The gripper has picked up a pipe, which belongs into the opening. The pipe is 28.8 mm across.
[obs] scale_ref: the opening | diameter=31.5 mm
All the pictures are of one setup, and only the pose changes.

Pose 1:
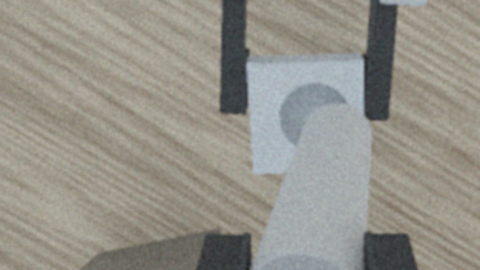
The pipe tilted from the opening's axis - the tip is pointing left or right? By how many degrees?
9 deg right
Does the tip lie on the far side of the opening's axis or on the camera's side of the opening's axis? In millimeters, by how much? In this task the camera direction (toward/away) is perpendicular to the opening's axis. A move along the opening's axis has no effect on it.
4.4 mm to the far side
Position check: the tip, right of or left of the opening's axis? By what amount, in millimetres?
7.6 mm right
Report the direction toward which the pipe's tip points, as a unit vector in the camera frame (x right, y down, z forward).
[0.10, -0.35, 0.93]

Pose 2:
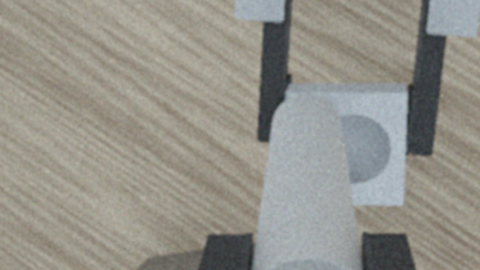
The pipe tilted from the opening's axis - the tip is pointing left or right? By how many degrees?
4 deg left
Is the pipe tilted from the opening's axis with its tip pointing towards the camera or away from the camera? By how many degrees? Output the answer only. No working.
2 deg towards
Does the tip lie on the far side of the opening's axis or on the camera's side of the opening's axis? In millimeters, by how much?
9.3 mm to the camera's side
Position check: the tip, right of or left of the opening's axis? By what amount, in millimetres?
20.6 mm left
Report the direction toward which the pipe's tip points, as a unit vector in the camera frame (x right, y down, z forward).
[-0.02, -0.39, 0.92]
